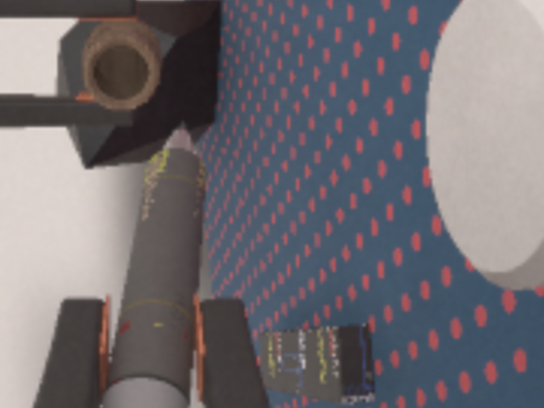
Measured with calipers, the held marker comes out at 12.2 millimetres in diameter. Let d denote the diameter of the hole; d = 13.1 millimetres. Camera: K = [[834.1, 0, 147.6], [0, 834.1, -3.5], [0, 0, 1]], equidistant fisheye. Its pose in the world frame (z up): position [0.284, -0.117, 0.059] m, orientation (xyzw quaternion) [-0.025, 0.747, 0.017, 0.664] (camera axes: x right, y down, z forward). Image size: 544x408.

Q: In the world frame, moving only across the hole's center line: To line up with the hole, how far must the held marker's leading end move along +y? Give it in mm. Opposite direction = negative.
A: -10
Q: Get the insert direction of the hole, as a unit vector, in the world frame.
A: [1.00, 0.00, -0.10]
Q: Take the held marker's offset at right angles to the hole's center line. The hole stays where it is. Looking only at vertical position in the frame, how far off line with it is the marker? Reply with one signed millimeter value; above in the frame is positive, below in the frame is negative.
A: -11 mm
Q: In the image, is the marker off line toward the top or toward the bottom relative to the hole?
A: Toward the bottom
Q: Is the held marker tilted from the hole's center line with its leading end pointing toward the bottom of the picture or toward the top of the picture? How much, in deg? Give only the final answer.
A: 16° up
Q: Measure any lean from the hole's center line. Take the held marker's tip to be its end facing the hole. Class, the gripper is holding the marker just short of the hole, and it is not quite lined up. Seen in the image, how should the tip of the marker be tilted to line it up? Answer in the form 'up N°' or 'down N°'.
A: down 16°
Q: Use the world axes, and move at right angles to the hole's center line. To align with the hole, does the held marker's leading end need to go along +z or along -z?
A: +z
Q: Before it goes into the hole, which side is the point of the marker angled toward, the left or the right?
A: It's angled toward the right.
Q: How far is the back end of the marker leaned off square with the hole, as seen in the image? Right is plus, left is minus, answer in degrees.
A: -7°
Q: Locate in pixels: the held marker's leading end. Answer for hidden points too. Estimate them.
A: (182, 124)
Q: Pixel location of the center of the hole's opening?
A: (121, 73)
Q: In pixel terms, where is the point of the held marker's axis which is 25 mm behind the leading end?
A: (175, 182)
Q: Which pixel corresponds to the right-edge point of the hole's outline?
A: (149, 73)
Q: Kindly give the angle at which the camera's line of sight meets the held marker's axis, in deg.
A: 28
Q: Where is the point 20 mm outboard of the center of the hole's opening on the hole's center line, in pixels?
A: (120, 87)
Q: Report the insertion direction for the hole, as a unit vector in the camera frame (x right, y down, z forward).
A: [-0.02, -0.06, 1.00]
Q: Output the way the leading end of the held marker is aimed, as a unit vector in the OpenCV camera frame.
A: [0.09, -0.32, 0.94]
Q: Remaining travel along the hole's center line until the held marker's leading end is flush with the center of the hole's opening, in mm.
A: Unclear when looking along the axis: roughly 4 to 25 mm. A look from the side would help.
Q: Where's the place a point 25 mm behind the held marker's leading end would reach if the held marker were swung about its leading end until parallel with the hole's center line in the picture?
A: (190, 151)
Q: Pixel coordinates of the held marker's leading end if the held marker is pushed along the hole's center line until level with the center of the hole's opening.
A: (180, 117)
